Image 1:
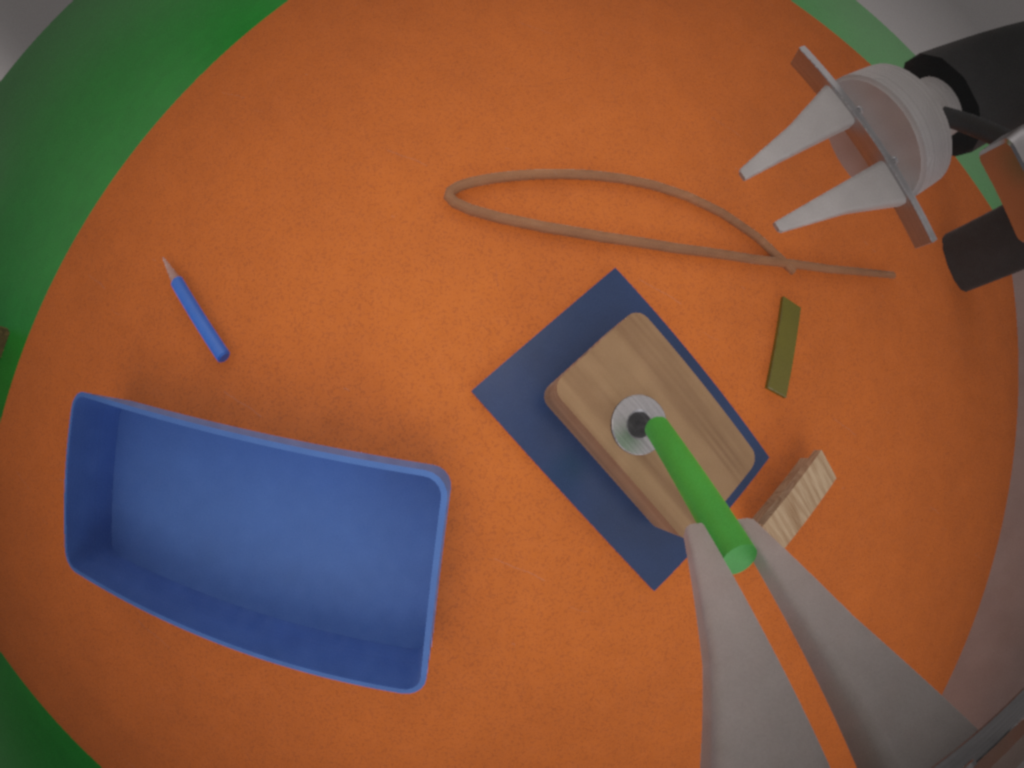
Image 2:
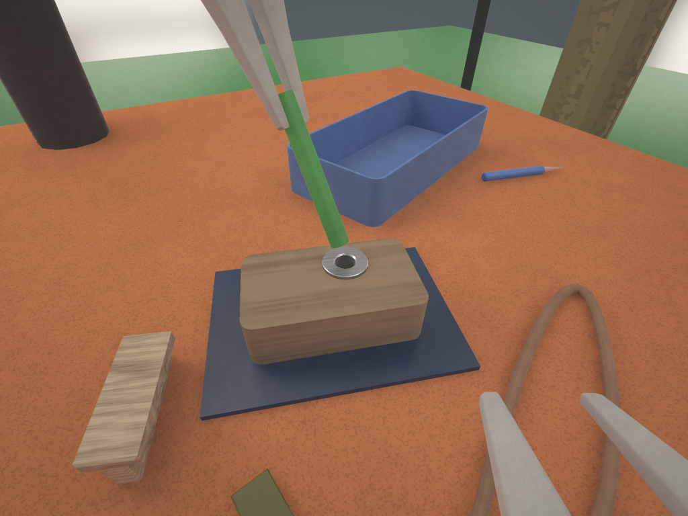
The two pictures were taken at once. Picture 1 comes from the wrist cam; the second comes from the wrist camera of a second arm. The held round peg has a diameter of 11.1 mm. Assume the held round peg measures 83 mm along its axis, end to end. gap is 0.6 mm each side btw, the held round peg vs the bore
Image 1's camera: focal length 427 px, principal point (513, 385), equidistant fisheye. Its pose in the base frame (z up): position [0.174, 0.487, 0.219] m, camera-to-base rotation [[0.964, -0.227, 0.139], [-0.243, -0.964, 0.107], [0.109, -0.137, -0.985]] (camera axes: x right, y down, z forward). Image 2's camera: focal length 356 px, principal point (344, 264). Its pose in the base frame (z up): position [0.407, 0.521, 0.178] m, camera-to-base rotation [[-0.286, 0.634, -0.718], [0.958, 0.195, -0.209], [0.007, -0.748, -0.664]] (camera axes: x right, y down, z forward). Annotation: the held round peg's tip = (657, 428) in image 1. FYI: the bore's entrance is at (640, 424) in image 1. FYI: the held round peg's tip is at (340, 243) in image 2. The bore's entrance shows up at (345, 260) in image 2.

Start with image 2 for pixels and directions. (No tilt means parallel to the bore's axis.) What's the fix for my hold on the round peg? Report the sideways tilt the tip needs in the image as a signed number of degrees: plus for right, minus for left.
-20°
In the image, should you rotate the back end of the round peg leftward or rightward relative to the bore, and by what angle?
Rightward, 20°
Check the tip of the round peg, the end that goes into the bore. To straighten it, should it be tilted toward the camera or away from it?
Away from it
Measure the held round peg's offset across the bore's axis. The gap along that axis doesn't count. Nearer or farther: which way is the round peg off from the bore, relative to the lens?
Nearer
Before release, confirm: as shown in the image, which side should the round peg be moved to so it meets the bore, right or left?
Right
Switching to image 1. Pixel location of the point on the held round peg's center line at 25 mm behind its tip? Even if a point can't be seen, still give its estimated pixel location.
(676, 456)
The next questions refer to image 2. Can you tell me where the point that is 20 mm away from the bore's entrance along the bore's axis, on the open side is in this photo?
(345, 234)
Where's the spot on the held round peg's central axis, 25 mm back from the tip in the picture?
(324, 203)
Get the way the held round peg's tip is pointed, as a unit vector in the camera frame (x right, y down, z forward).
[0.34, 0.88, 0.33]
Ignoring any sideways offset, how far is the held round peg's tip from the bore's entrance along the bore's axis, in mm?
13.5 mm
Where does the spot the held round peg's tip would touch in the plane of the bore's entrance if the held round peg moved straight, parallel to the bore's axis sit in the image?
(340, 261)
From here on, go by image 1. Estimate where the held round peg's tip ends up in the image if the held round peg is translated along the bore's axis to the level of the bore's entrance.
(644, 429)
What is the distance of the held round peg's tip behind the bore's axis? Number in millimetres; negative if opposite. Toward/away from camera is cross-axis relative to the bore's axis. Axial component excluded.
2.0
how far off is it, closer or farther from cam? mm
farther, 2.0 mm
